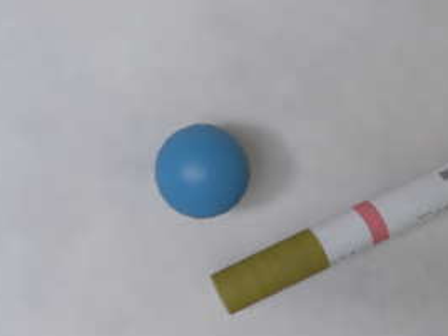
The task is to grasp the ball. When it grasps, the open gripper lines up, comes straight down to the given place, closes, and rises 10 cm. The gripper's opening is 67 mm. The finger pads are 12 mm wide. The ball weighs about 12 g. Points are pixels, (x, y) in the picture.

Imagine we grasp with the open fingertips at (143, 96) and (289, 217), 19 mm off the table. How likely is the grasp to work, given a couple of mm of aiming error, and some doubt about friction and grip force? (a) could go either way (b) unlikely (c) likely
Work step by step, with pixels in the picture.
Way in: clear.
The fingers overlap it by 15 mm from their tips.
Width at the pads: 32 mm
Once gripped, the pads press on it about 15° from head-on.
Weight: about 12 g
Center of mass: (201, 171), 7 mm horizontally from the middle of where it's gripped
The pads can hold that.
Answer: c
